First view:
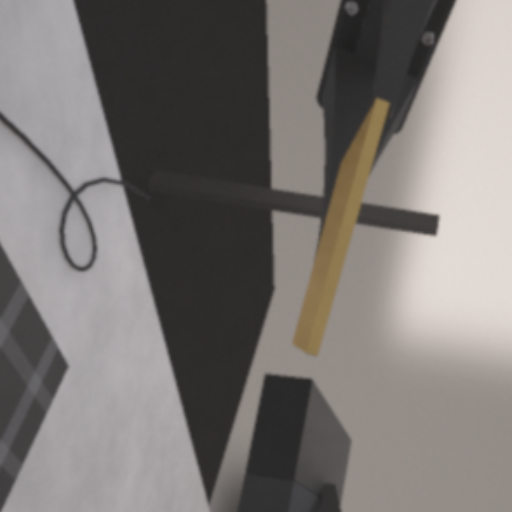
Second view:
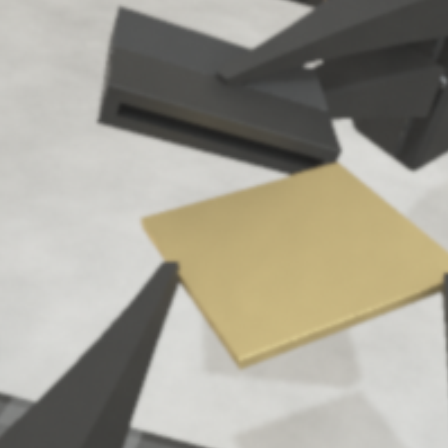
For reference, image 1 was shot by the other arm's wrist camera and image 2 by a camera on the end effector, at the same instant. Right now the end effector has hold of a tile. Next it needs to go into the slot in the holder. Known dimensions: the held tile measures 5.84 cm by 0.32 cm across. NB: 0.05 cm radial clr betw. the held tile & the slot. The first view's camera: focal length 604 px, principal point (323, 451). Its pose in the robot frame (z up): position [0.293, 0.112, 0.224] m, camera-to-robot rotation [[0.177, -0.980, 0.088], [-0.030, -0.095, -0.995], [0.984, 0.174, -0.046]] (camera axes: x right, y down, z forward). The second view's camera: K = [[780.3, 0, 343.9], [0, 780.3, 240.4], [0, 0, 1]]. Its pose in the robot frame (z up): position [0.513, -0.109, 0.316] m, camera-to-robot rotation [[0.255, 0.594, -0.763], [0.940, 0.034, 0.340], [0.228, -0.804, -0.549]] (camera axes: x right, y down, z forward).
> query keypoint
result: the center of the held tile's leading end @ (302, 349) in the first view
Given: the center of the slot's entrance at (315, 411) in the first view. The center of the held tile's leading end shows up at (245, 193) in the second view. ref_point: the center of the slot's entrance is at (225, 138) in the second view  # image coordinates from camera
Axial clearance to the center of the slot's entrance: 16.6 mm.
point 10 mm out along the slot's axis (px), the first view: (321, 379)
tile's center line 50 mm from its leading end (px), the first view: (350, 176)
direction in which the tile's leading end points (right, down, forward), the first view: [-0.28, 0.94, 0.17]
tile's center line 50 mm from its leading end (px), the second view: (339, 291)
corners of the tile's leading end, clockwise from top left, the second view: (139, 217), (338, 162), (338, 171), (141, 227)
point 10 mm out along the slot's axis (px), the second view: (227, 156)
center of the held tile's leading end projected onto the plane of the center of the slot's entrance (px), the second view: (241, 161)
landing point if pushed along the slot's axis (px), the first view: (292, 403)

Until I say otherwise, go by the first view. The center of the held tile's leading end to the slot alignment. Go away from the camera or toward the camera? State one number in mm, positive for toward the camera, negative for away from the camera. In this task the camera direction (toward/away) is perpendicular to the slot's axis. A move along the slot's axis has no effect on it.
-5.0

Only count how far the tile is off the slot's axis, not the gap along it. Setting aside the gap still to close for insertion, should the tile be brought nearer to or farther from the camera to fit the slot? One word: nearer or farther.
farther

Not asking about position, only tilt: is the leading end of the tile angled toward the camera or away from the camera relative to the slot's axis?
away

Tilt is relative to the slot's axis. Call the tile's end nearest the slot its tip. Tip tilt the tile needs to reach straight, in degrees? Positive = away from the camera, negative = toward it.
-20°

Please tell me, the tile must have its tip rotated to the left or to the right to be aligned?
To the right.

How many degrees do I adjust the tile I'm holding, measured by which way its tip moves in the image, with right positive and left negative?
5°

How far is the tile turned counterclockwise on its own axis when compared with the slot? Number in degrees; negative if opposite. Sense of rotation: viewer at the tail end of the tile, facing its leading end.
22
